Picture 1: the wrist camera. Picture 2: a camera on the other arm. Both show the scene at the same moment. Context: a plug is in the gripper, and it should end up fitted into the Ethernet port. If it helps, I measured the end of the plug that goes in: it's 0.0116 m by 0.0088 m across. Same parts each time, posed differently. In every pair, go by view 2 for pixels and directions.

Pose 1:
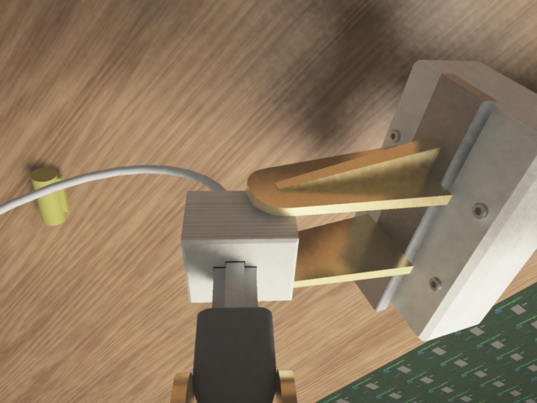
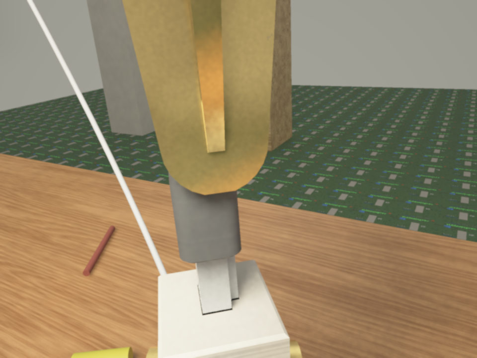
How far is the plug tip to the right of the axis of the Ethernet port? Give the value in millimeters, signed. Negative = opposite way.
0.0

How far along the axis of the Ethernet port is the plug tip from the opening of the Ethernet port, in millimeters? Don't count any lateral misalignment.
0.2 mm

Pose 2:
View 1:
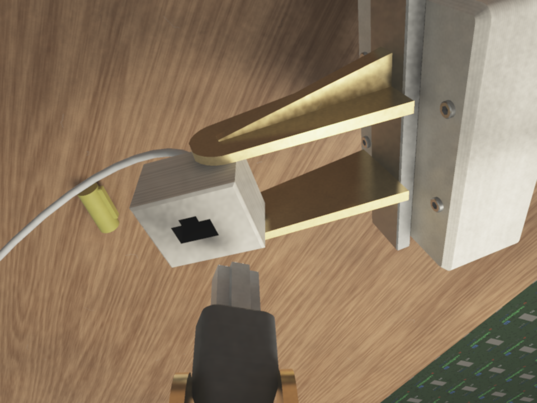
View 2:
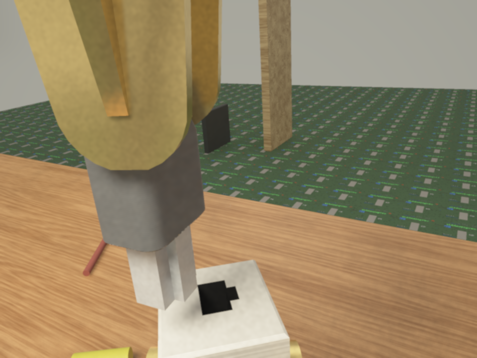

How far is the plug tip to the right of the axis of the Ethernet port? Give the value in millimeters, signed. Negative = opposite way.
-9.7

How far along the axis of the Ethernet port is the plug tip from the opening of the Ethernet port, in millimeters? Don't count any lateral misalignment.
10.5 mm
